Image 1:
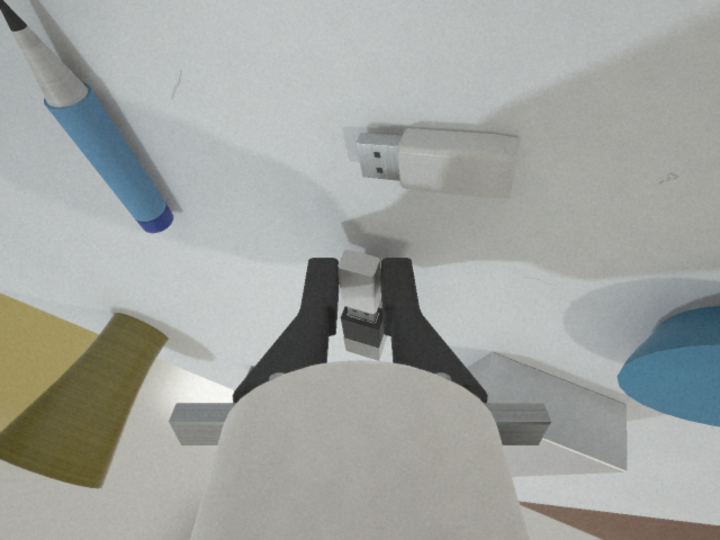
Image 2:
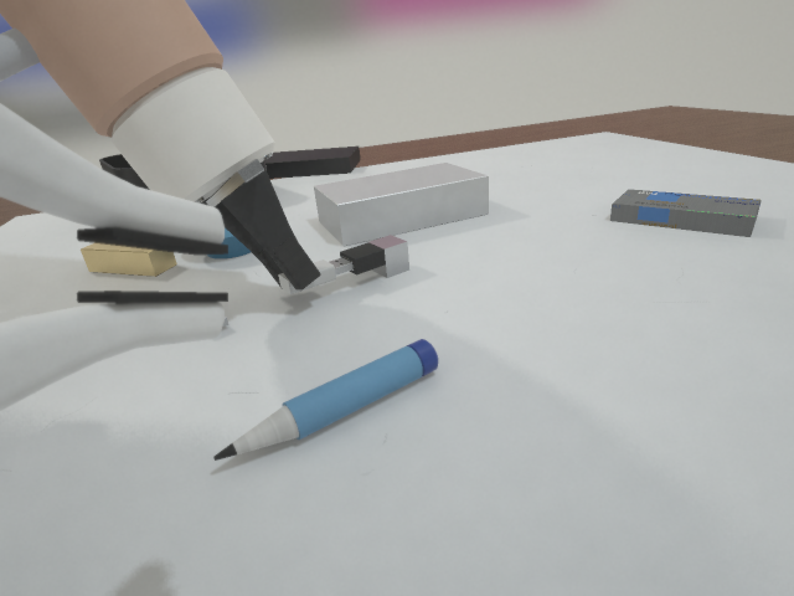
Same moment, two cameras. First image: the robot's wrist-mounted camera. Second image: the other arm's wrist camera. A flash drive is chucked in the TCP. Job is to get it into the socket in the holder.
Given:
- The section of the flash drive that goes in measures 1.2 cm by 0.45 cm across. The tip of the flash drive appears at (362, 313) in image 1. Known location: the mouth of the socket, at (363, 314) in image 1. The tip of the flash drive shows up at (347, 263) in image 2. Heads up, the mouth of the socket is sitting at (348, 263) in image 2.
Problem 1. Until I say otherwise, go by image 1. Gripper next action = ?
It's lined up and straight, so push it straight in.
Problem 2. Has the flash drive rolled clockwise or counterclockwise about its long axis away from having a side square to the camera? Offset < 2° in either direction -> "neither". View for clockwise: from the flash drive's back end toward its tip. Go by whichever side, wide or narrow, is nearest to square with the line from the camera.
Clockwise
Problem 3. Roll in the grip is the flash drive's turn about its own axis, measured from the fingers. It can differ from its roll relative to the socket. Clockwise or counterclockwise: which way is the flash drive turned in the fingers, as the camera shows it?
clockwise
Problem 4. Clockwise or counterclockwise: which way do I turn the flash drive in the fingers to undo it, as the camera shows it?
counterclockwise
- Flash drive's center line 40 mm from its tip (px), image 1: (358, 263)
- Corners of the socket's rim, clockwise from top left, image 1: (351, 305), (378, 313), (375, 323), (347, 315)
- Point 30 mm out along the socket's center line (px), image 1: (360, 277)
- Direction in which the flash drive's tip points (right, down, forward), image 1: [0.04, 0.53, 0.84]
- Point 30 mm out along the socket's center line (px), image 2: (302, 278)
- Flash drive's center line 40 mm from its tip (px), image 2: (285, 284)
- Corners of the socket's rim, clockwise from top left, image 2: (342, 256), (353, 262), (354, 270), (343, 264)
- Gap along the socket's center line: 0.2 mm
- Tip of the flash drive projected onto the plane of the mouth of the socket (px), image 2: (348, 263)
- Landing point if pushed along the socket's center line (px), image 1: (362, 314)
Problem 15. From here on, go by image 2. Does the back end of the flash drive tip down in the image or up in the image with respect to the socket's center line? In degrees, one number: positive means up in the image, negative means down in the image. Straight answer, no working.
0
